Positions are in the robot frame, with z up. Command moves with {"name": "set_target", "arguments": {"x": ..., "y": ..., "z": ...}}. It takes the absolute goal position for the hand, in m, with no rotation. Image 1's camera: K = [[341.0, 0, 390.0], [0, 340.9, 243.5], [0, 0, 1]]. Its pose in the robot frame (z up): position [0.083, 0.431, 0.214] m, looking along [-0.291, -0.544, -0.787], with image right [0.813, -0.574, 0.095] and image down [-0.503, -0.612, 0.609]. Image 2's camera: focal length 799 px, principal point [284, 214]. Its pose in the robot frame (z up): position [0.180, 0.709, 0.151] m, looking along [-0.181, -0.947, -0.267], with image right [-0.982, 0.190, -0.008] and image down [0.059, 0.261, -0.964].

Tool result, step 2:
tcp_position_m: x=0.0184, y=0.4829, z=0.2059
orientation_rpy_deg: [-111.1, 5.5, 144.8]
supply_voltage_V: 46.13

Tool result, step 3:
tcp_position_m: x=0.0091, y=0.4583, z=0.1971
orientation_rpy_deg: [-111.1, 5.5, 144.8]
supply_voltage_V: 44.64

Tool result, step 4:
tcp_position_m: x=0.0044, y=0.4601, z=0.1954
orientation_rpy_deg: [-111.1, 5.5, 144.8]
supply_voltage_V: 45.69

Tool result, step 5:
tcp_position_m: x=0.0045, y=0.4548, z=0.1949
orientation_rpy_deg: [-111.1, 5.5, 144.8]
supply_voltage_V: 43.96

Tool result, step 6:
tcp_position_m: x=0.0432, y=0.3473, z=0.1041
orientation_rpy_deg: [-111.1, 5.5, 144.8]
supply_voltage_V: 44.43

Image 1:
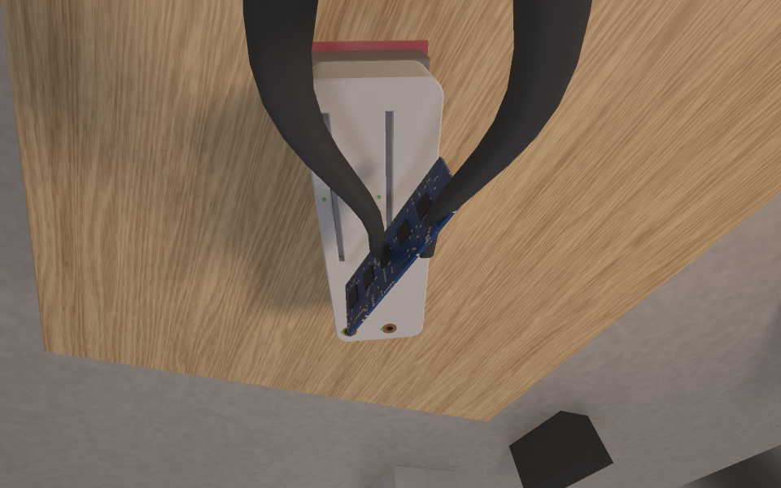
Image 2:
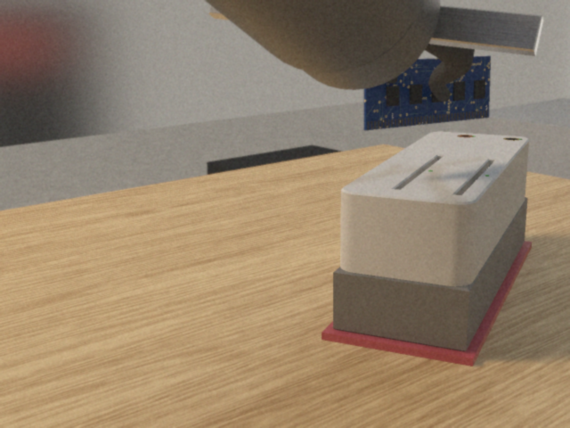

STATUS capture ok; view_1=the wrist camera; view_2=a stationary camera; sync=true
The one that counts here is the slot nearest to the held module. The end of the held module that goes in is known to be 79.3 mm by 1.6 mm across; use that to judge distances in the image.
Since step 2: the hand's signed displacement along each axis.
x=0.0248, y=-0.1356, z=-0.1018

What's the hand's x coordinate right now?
0.0432 m
